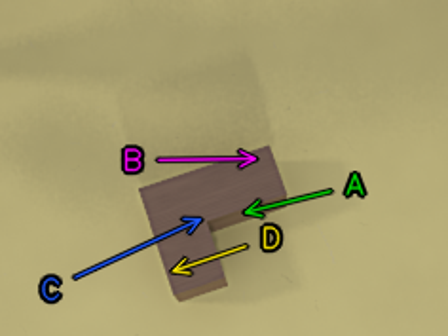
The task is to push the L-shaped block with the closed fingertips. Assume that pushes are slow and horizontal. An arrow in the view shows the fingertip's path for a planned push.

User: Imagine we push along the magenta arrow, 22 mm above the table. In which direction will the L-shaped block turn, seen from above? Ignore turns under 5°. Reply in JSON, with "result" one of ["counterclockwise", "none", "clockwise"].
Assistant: {"result": "clockwise"}
